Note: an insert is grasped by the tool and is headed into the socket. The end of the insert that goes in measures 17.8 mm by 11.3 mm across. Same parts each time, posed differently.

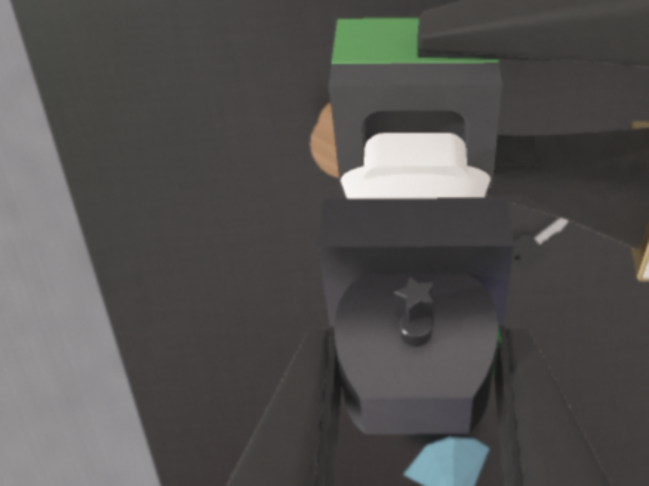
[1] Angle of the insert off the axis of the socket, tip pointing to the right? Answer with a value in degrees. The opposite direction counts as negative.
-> 0
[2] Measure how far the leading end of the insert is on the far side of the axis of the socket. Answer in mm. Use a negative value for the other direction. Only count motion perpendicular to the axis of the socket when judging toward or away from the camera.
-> -2.1
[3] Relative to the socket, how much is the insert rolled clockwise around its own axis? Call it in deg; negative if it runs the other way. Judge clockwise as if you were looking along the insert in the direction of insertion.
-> 0
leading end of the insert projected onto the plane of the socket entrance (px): [415, 131]

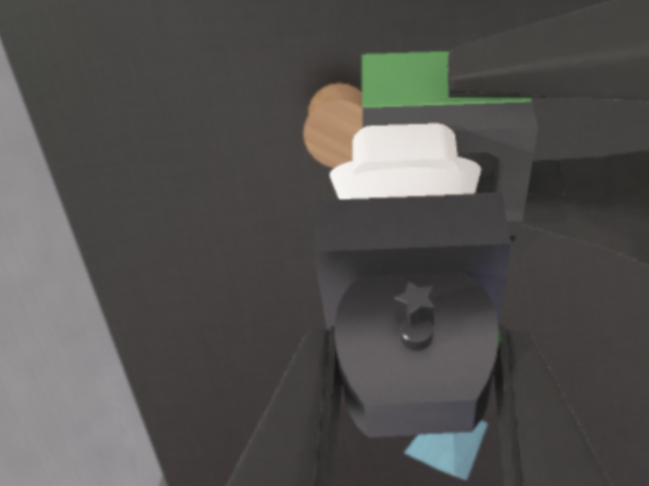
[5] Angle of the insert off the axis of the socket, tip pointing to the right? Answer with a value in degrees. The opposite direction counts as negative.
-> 0
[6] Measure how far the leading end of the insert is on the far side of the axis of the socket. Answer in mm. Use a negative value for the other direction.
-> -9.2
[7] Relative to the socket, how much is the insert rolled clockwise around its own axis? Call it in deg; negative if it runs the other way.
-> 0
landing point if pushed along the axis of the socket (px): [404, 147]

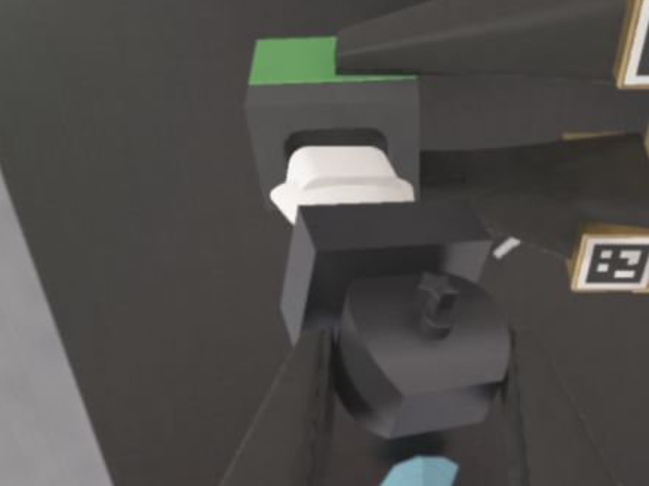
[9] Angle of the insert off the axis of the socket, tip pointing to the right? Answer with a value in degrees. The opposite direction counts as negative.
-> -17
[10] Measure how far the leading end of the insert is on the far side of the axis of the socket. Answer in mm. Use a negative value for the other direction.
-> -2.3
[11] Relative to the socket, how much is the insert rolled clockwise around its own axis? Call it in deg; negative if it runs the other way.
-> 15
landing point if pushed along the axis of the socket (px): [335, 148]

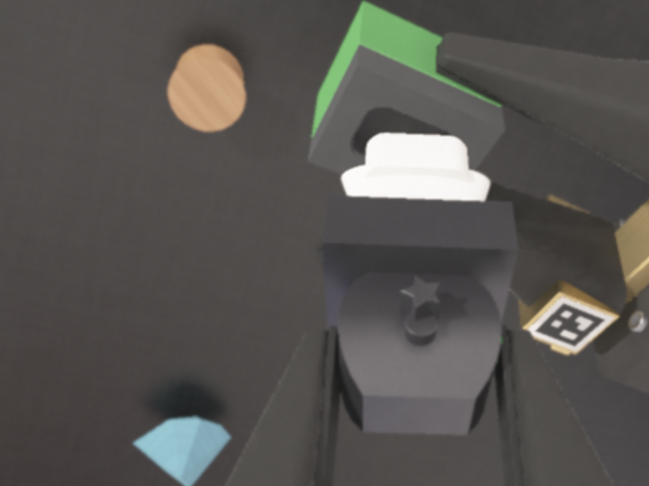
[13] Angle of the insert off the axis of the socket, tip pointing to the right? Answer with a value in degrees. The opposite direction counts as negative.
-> 0
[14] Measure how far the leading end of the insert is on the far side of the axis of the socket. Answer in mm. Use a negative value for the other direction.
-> -4.7
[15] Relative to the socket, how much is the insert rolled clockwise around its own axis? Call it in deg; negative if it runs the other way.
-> -24
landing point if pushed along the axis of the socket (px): [415, 126]
